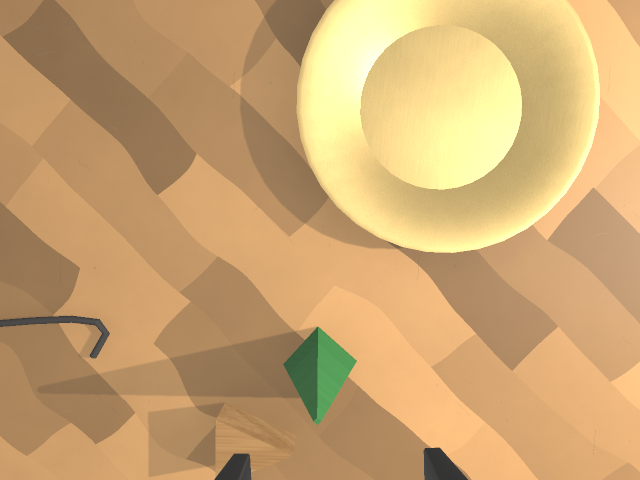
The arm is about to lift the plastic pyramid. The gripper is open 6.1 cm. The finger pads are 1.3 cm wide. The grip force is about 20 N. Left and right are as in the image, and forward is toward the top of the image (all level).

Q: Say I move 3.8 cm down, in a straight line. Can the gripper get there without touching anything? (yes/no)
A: yes

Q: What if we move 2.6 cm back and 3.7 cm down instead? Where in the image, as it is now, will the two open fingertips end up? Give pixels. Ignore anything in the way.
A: (266, 473) and (403, 469)

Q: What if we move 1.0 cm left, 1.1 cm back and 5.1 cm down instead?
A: (249, 424) and (378, 420)
